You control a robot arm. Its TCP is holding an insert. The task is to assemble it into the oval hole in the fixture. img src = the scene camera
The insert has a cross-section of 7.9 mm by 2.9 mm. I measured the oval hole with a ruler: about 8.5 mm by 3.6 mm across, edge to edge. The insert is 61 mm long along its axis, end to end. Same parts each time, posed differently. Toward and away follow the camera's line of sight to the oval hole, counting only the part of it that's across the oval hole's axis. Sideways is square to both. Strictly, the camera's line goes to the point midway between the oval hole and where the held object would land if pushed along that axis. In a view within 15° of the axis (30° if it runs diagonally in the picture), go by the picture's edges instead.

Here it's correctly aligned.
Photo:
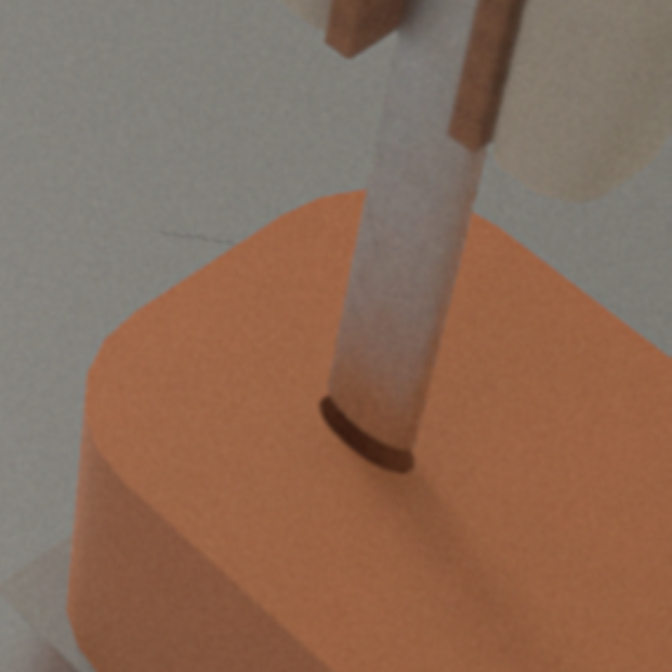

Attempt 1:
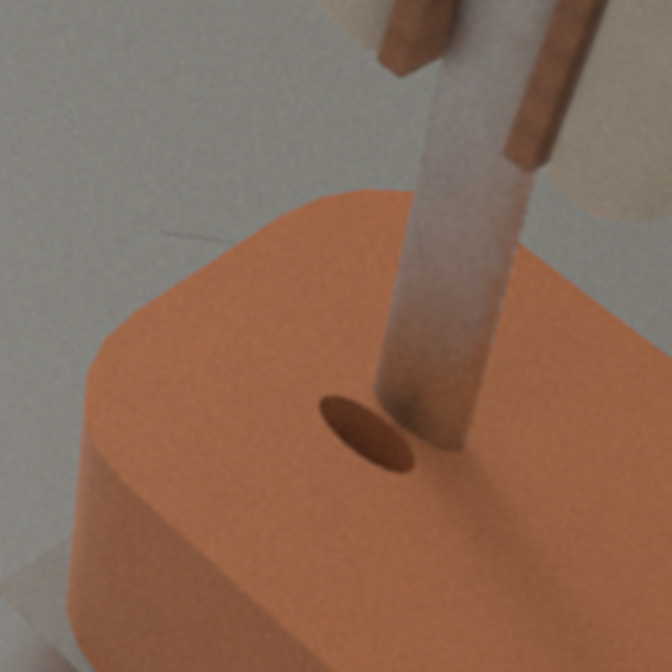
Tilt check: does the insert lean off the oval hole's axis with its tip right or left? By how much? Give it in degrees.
0°

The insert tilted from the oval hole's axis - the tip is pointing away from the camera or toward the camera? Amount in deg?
2° away

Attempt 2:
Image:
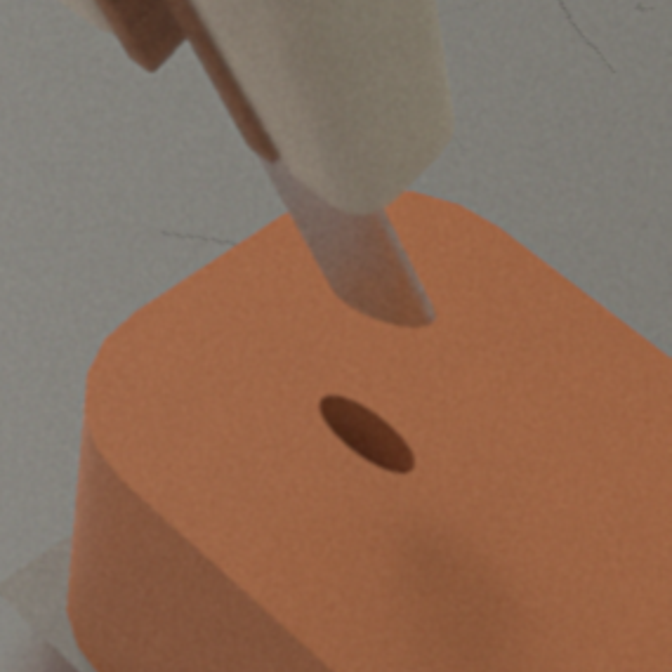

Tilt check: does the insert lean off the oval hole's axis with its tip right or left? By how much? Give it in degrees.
17° right

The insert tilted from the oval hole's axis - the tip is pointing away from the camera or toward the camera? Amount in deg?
19° away

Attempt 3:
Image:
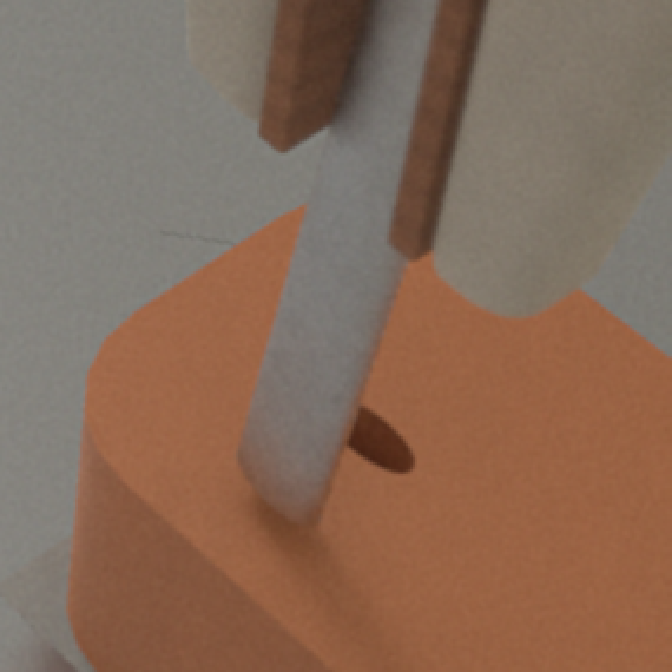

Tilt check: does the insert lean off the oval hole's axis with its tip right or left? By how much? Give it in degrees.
4° left

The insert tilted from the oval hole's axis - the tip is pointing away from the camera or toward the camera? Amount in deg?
1° away

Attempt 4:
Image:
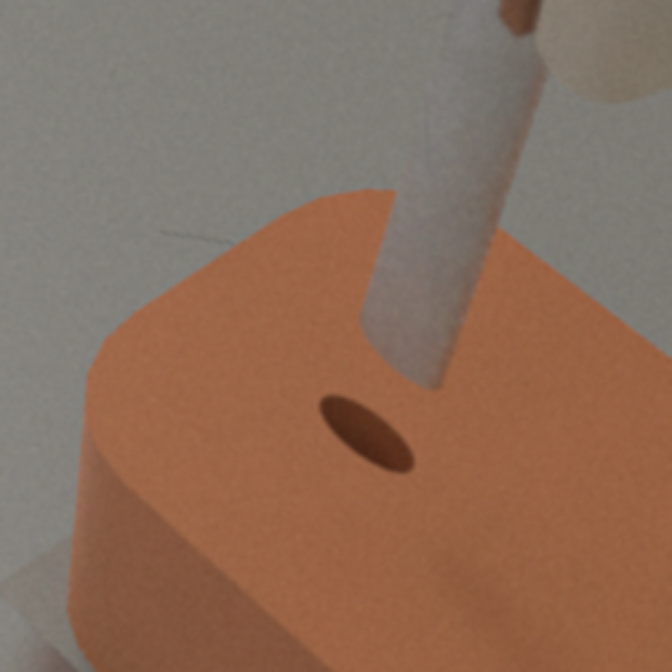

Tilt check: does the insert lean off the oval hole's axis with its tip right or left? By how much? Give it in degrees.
3° left

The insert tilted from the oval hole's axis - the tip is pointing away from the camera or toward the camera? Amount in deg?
4° toward

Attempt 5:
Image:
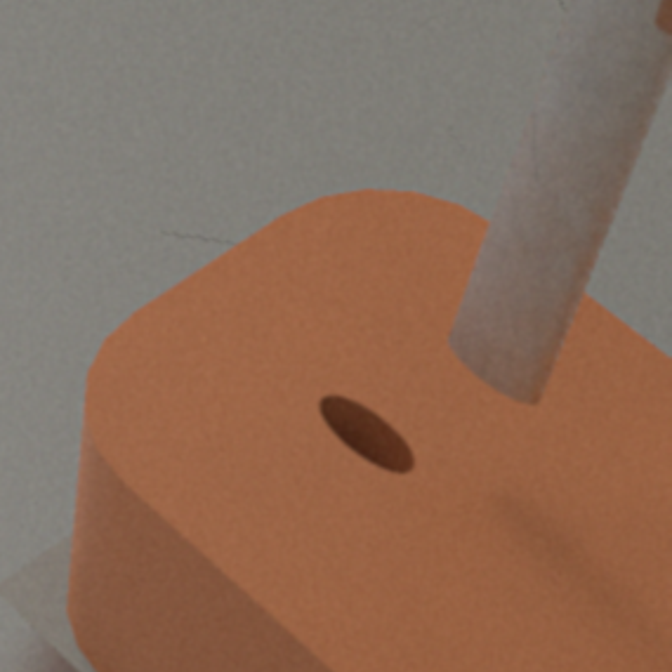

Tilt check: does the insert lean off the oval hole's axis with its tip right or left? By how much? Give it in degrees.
4° left

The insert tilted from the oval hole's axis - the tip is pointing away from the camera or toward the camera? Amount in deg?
8° toward

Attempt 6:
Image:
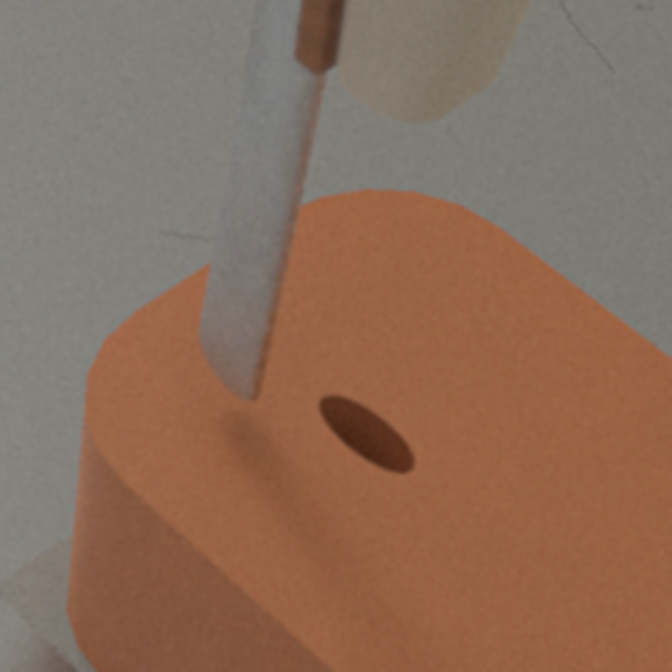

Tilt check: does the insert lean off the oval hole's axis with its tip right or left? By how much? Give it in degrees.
1° left

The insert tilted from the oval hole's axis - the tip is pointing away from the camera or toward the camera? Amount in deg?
2° toward

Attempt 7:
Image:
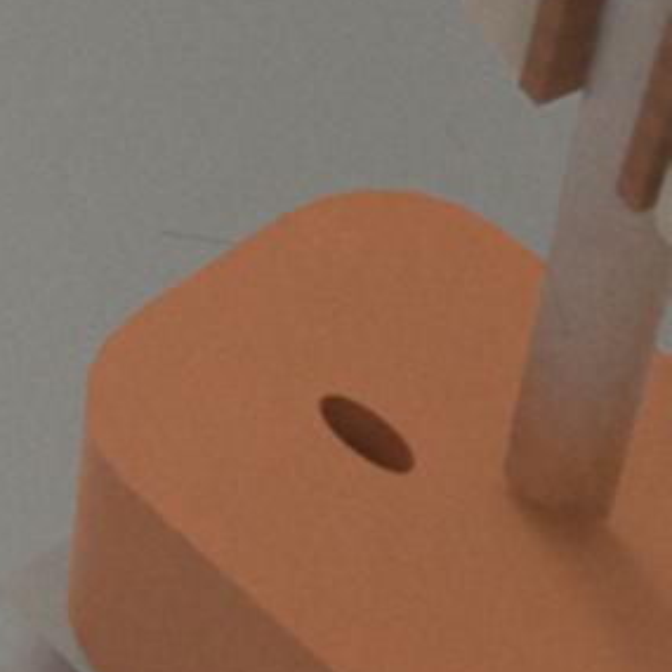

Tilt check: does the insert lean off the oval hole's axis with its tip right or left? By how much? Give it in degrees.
3° right

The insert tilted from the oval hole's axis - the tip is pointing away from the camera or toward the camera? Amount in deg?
2° toward
